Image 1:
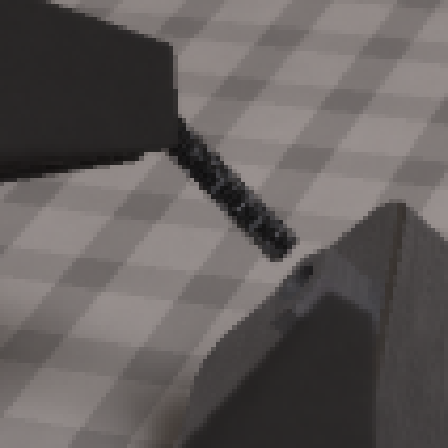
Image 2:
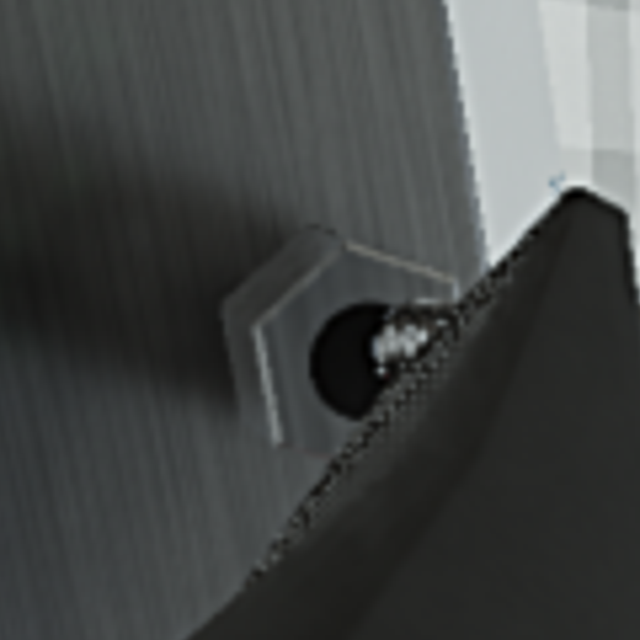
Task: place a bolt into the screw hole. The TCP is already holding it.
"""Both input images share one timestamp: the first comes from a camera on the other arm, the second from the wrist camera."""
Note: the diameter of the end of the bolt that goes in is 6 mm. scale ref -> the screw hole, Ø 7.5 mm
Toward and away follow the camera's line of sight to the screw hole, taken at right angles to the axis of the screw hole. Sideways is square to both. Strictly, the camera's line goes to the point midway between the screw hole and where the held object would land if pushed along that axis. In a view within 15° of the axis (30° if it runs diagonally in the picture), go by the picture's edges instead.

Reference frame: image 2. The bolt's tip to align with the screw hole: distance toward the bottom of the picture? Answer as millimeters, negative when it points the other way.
2.4
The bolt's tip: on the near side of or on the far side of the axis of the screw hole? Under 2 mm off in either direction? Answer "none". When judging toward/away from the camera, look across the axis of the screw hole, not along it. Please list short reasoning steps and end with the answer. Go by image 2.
Image 2: tip at (421,347), screw hole at (367,361)
Image 1: tip at (286,251), screw hole at (297,282)
Let g be the gap along the axis, d the offset away from image 2's camera, and s the offset downward in image 2
s ≈ -2.4 mm
In image 2 it looks 2.3 mm out along the axis: 0.33 g + 0.95 d + 0.02 s = 2.3
In image 1 it looks 4.3 mm out along the axis: 0.95 g - 0.28 d - 0.1 s = 4.3
Solving: g = 4.5 mm, d = 0.9 mm
Final answer: none
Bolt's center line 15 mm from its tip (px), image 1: (218,181)
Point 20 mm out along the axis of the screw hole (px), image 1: (200,199)
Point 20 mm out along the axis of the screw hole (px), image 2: (470,422)
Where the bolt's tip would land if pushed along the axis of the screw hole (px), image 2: (399,335)
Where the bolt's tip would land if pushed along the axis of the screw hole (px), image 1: (307,269)
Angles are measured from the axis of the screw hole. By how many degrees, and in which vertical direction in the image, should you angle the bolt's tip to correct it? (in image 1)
5° up
